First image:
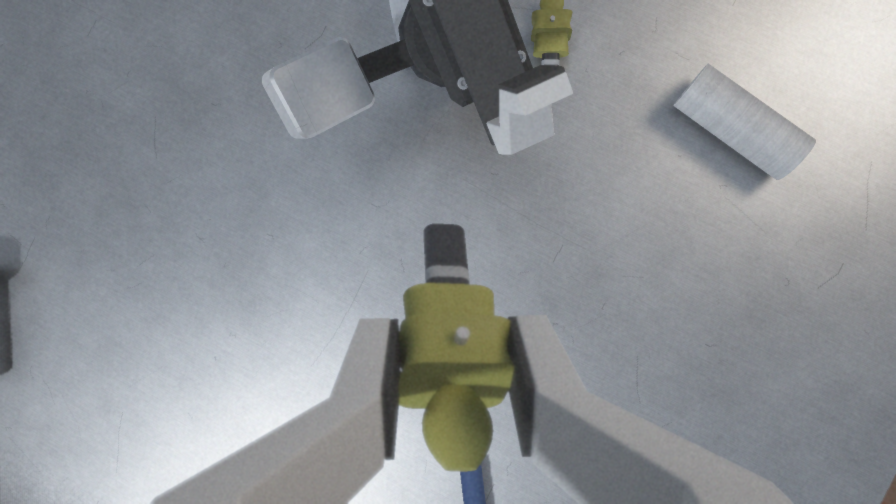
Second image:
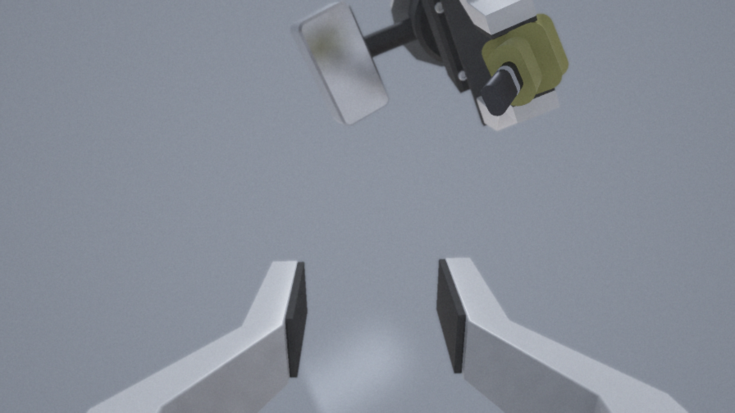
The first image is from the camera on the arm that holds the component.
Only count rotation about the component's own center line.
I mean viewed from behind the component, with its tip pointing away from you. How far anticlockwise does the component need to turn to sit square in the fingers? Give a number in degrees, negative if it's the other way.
+8
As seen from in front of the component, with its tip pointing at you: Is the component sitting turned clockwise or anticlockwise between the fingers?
anticlockwise
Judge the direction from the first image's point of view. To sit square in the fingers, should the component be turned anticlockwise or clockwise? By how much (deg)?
8° anticlockwise
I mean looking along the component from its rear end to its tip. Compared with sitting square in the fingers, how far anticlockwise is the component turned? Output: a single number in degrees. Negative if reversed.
-8
